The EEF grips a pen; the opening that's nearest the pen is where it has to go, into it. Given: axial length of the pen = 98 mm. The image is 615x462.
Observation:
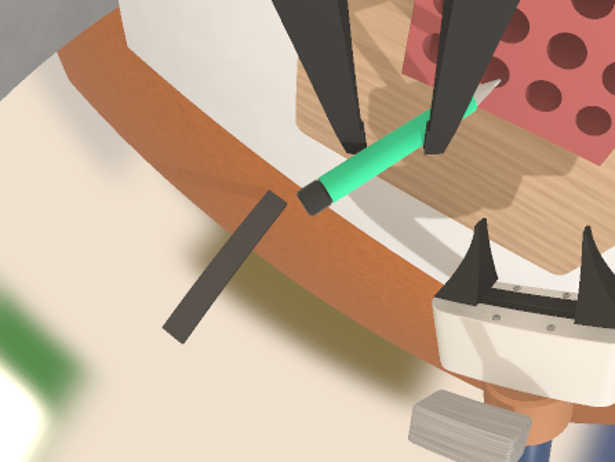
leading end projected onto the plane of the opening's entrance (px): [503, 72]
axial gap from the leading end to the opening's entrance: 7 mm
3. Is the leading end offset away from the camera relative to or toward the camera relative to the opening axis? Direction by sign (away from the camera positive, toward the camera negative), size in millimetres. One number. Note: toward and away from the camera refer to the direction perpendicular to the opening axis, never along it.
-3
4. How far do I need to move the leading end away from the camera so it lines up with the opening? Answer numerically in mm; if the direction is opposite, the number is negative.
+3
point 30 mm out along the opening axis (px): [470, 110]
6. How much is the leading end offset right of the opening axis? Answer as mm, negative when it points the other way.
+5
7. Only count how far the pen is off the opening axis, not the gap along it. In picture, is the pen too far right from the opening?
Yes
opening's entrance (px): [491, 72]
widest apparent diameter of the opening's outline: 38 px
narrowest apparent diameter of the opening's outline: 30 px
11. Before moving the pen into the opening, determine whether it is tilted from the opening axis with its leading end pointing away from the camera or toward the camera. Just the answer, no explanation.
toward
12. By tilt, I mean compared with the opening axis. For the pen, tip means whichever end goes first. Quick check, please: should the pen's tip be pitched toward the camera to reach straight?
No
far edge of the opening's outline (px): [484, 85]
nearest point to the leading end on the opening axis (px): [487, 79]
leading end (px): [500, 80]
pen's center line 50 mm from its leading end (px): [409, 137]
